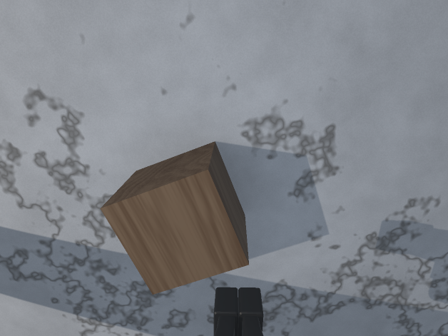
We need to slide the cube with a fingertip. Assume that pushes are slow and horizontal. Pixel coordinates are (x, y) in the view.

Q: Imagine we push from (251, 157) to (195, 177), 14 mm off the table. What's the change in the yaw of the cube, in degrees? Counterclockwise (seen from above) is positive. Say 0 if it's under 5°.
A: 25
